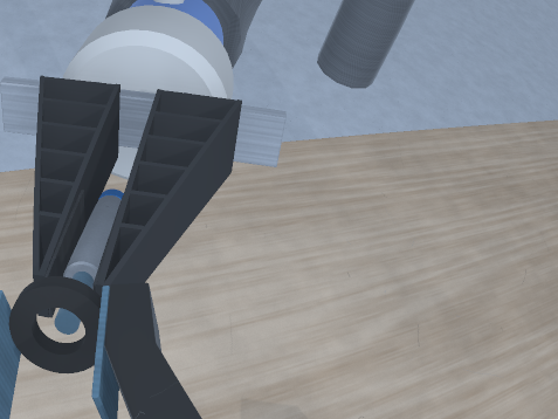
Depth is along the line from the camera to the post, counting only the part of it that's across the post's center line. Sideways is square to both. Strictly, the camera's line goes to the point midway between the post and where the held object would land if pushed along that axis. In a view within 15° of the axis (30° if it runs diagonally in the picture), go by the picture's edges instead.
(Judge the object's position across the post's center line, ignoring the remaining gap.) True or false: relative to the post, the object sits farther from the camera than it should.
False

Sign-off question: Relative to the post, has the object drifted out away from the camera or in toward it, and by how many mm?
In toward the camera, 2.3 mm

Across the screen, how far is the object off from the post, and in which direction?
1.2 mm to the left

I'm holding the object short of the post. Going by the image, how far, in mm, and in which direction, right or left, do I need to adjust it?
1.2 mm, right

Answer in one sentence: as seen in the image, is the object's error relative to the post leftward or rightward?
Its error is leftward.
